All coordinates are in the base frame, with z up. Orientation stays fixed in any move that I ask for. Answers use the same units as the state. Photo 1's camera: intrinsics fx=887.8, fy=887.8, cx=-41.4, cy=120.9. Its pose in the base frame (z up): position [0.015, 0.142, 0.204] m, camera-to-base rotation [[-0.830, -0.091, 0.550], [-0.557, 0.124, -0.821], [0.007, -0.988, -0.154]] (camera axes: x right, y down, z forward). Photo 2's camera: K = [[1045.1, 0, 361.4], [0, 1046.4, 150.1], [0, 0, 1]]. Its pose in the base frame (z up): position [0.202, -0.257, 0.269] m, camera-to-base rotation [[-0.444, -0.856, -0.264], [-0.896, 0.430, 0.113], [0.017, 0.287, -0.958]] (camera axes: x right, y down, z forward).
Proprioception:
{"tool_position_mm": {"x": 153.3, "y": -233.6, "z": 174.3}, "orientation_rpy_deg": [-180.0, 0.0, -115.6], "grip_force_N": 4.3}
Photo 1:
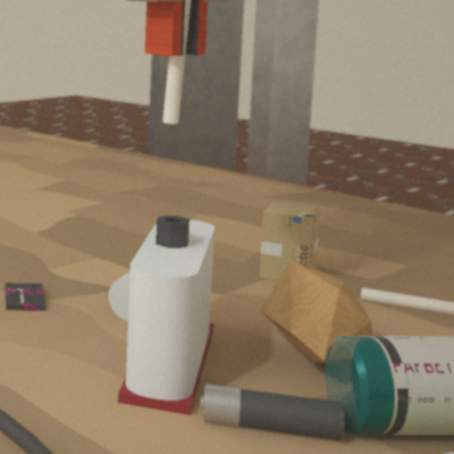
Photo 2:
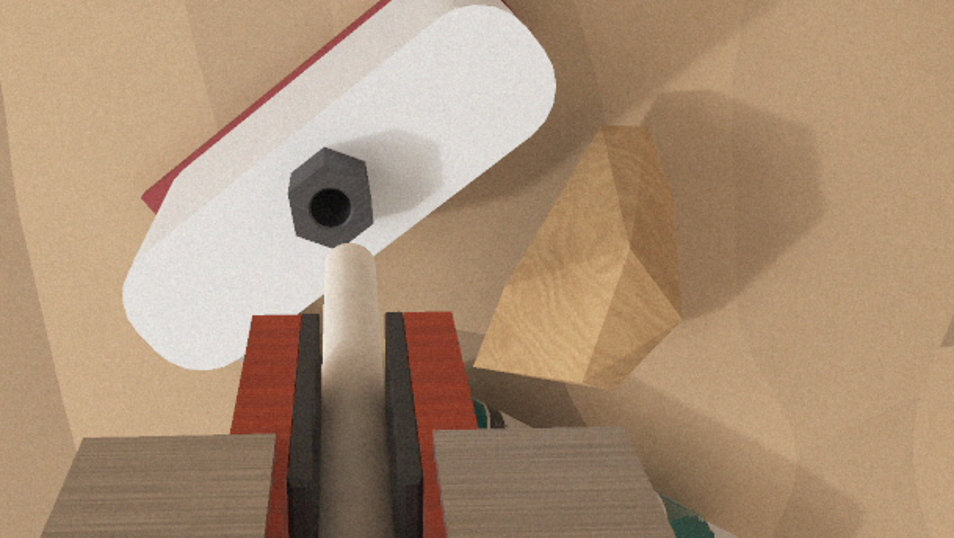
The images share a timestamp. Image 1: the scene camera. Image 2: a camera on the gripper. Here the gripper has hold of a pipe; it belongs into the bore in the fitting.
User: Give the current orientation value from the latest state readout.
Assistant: [-180.0, 0.0, -115.6]

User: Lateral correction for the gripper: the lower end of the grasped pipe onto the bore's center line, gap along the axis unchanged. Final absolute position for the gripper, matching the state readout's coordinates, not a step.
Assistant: {"x": 147.9, "y": -227.5, "z": 174.3}
